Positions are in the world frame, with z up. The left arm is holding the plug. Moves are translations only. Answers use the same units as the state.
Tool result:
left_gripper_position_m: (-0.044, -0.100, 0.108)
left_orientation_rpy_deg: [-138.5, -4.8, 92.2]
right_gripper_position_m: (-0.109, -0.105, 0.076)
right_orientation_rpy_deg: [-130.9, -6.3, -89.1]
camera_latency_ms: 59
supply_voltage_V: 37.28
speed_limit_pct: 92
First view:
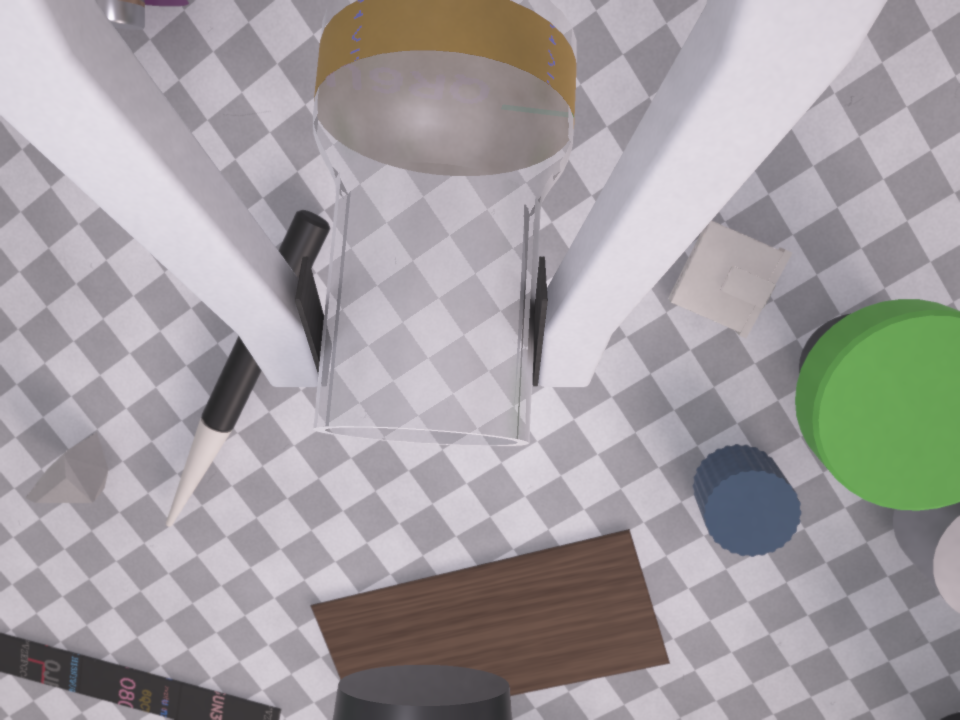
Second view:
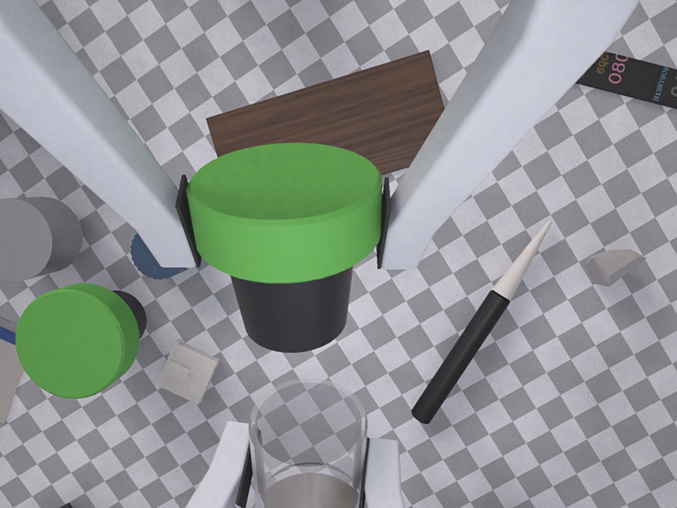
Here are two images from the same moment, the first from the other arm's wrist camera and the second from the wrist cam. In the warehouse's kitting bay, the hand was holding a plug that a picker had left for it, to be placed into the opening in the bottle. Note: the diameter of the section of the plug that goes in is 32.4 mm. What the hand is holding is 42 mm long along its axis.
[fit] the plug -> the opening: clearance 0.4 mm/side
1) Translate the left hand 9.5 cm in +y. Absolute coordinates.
(-0.044, -0.005, 0.108)
